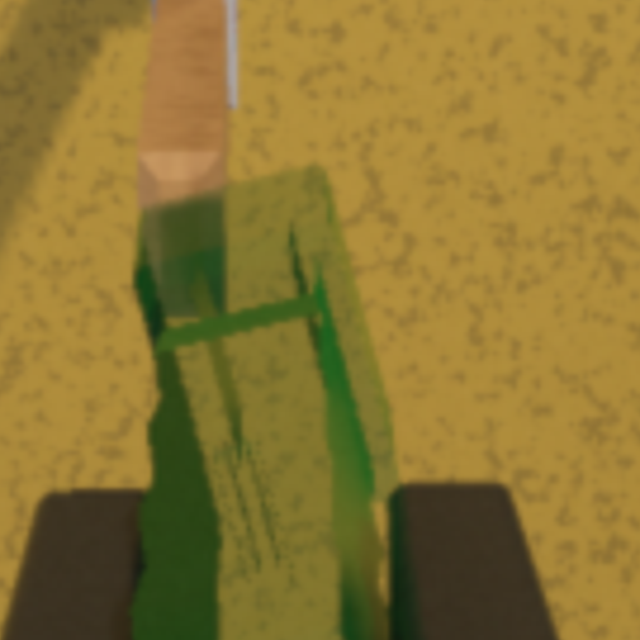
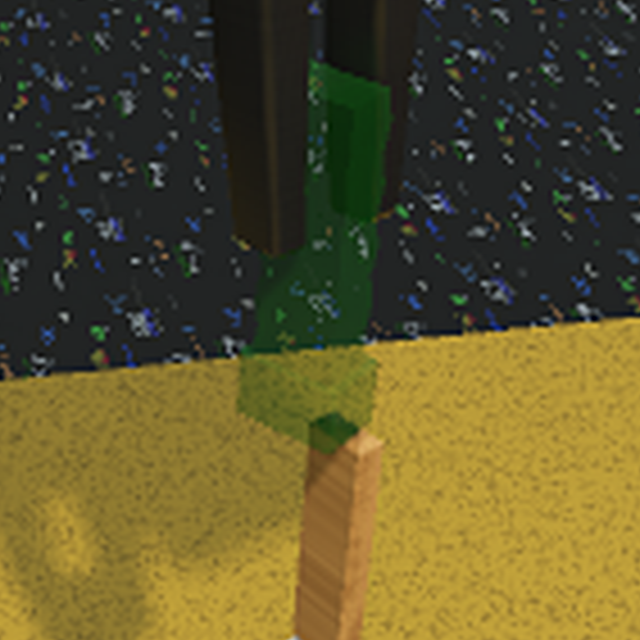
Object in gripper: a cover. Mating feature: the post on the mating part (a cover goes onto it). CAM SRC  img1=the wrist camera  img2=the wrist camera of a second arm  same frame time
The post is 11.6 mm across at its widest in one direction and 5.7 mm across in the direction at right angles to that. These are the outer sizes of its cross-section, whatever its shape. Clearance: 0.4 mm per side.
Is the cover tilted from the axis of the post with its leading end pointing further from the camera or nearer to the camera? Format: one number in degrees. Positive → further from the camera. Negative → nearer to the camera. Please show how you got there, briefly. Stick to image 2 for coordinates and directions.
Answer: Leading end at (304, 416)
50 mm back along its center line: (326, 136)
If it were straight, that would be at (326, 136)
The difference has a component of 0.0 px further from the camera
At about 3.12 px/mm, that's 0.0 / 3.12 = 0.0 mm
Its back end leans asin(0.0 / 50) = 0° that way
Answer: 0

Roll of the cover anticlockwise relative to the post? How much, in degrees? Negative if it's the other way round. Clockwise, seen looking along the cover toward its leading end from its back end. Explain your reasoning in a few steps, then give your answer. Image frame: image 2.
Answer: Across its leading end, its midline runs from (257, 394) to (352, 438)
Matched to the post, that would run from (266, 389) to (343, 444)
So it's rolled about 13° anticlockwise
Answer: 13

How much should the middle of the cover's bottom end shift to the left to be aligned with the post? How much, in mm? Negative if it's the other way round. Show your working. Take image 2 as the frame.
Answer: Leading end at (304, 416), post at (347, 425)
Gap along the axis ≈ 1.7 mm
Pushed straight on, it lands at (303, 424)
Its miss has a component of 43.7 px to the left
Scale that way ≈ 6.14 px/mm
Offset = 43.7 / 6.14 = 7.1 mm
Answer: -7.1

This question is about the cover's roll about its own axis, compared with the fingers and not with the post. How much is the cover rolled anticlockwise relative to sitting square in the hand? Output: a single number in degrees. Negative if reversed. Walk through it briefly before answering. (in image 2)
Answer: Across its leading end, its midline runs from (257, 394) to (352, 438)
Square in the fingers, that would run from (266, 389) to (343, 444)
So it's rolled about 13° anticlockwise
Answer: 13
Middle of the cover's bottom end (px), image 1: (265, 314)
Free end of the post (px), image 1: (181, 242)
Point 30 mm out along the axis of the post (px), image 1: (169, 426)
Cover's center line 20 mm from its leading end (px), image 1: (268, 439)
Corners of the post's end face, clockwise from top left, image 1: (158, 179), (200, 178), (204, 304), (162, 305)
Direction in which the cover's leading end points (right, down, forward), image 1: [0.01, -0.15, 0.99]
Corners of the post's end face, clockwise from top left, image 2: (322, 416), (335, 409), (372, 435), (359, 441)
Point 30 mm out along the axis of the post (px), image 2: (363, 267)
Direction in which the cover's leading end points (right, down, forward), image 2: [-0.04, 0.80, 0.60]
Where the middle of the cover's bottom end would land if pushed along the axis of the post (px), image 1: (265, 305)

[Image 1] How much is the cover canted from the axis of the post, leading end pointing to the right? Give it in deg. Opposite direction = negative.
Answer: 0

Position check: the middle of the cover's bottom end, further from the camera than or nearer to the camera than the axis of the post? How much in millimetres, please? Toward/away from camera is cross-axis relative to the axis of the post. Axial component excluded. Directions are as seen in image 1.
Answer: 4.3 mm further
